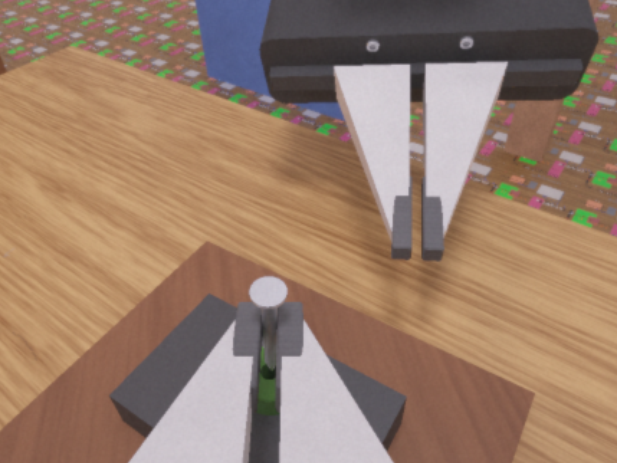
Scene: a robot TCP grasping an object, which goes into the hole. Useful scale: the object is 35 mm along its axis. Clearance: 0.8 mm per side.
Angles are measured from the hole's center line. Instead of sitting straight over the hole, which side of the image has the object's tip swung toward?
Left
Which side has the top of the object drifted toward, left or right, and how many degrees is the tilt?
Right, 3°
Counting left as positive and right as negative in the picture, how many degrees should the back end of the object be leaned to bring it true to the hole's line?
3°
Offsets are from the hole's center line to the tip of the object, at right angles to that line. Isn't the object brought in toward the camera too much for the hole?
Yes
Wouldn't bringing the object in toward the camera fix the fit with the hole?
No
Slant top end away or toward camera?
away
